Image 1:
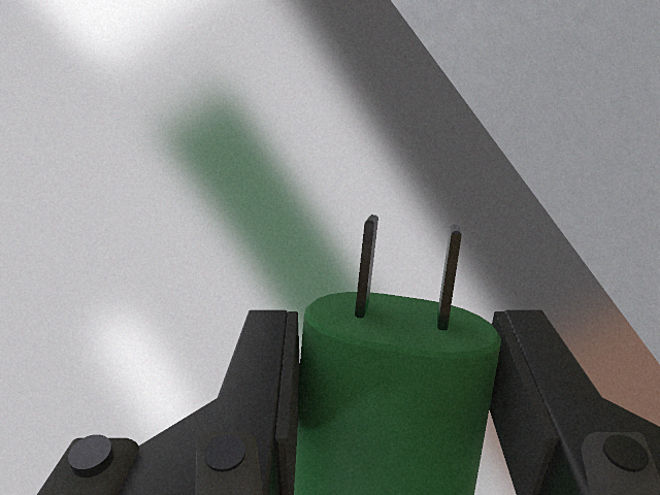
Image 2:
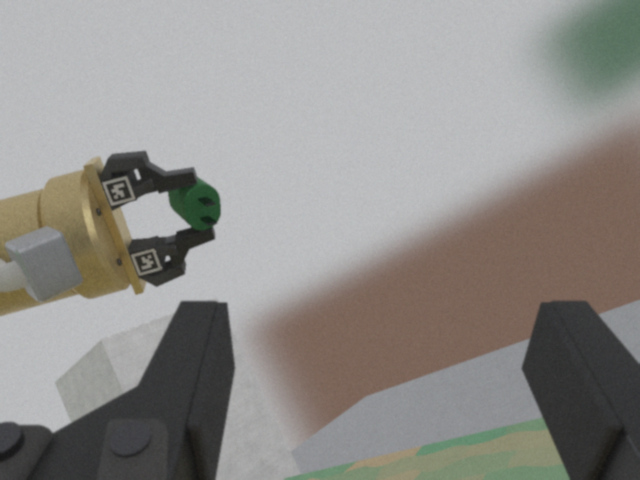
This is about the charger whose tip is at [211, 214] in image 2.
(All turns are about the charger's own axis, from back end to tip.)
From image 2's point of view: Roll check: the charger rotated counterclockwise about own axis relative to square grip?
No
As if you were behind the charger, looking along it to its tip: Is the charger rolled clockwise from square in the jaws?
No
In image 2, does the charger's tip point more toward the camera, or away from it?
Toward
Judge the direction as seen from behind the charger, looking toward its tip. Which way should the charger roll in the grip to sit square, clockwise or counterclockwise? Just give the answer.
Clockwise
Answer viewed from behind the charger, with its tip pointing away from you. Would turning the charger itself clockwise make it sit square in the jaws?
Yes
